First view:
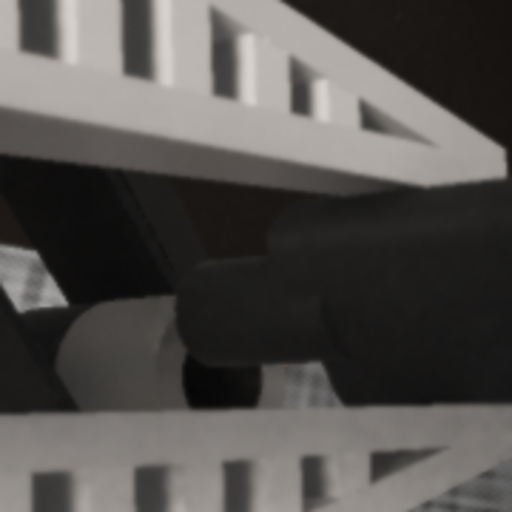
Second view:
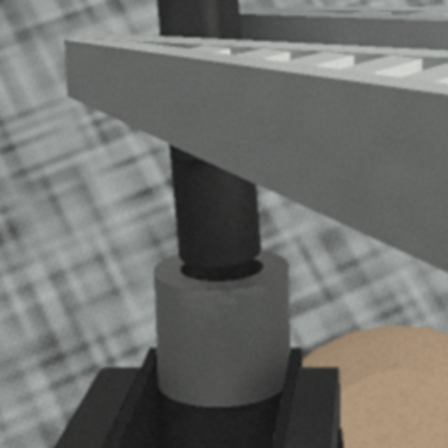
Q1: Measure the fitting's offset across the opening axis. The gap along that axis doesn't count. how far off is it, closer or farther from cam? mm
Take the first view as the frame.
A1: closer, 4 mm
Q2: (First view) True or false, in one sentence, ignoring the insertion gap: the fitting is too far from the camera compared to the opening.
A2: False, it is not too far from the camera.
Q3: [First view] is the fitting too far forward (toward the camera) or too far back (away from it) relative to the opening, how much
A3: too far forward, 4 mm
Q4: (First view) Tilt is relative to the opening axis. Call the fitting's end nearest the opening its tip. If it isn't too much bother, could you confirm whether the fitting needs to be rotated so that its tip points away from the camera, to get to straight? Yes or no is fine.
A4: Yes
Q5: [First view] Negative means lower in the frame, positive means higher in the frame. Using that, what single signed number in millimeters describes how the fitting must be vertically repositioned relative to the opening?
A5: -5 mm
